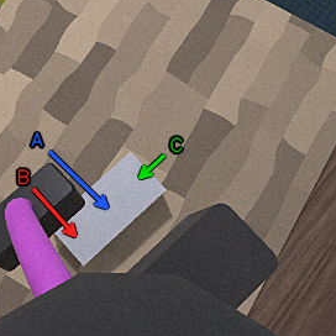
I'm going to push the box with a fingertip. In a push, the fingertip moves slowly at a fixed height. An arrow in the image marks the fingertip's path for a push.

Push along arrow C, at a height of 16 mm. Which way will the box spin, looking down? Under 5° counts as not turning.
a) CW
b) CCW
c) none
c
